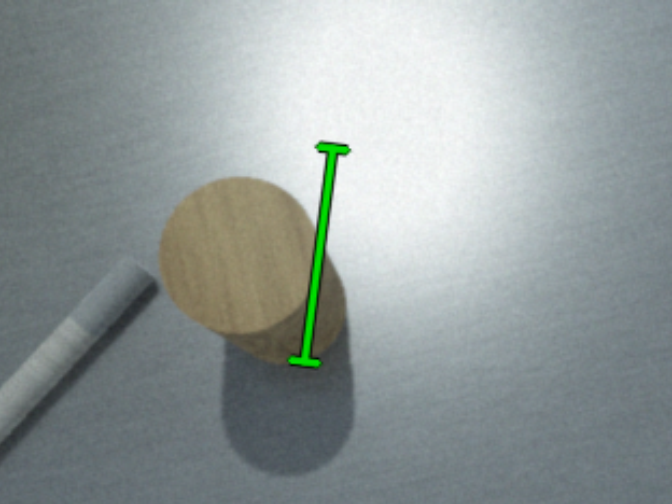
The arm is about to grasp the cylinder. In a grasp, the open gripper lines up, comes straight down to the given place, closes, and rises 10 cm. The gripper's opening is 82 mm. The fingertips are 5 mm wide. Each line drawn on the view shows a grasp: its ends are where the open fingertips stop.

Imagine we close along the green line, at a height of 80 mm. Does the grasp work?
No
